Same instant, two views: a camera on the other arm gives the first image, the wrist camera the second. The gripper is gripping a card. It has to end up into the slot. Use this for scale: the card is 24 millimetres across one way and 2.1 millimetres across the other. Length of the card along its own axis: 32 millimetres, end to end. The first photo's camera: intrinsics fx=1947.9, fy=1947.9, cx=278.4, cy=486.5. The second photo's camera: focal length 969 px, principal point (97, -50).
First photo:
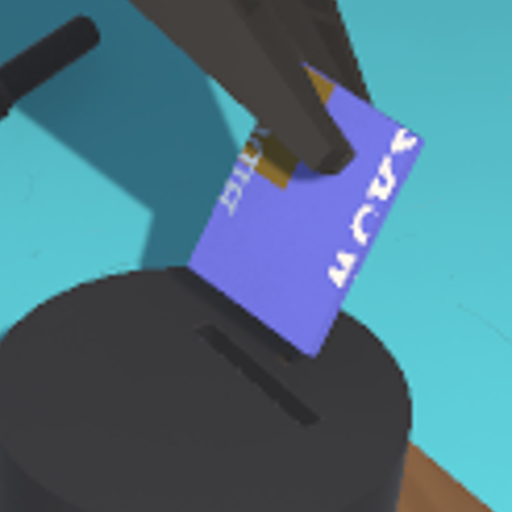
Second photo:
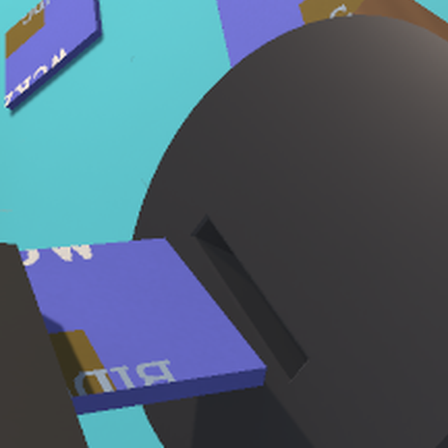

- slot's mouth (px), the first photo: (256, 371)
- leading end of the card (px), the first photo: (250, 310)
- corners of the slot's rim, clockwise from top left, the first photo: (193, 327), (211, 320), (322, 417), (304, 425)
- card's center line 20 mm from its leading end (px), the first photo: (315, 179)
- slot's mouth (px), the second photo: (243, 290)
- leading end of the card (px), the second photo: (210, 304)
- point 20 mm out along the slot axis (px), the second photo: (120, 234)
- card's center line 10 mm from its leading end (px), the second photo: (128, 314)
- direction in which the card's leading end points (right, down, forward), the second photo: [0.92, 0.04, 0.39]
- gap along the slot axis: 0.72 cm
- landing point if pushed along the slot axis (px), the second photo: (253, 323)
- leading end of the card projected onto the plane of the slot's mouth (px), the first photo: (245, 352)
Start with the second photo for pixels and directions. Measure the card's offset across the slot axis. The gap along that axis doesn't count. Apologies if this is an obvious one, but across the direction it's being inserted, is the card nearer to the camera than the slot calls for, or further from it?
nearer
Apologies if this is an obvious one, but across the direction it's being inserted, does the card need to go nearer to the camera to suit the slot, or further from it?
further
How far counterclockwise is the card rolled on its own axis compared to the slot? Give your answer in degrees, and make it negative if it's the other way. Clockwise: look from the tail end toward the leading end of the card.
6
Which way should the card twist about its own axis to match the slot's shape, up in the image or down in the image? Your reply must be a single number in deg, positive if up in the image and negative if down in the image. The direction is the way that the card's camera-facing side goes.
-6
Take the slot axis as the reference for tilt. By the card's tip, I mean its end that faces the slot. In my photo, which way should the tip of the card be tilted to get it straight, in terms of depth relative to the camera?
Away from the camera
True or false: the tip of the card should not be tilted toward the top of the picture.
True
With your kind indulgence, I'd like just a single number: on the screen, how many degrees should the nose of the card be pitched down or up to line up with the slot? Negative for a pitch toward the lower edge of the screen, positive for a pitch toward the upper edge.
-26°
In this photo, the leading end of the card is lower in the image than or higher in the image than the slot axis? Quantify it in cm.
0.29 cm lower
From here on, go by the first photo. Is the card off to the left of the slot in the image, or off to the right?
It's off to the left.
